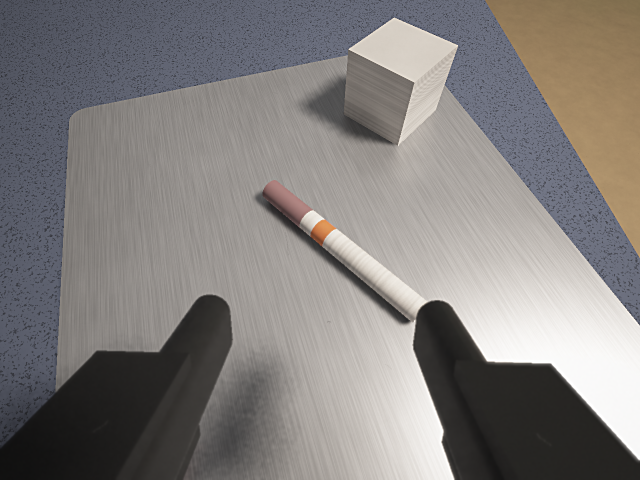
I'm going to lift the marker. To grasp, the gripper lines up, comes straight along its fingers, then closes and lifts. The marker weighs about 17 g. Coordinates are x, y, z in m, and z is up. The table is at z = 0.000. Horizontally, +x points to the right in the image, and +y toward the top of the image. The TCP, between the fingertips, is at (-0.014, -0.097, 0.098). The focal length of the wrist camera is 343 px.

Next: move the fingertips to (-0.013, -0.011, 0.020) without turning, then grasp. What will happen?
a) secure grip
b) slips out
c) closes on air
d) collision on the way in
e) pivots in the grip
b
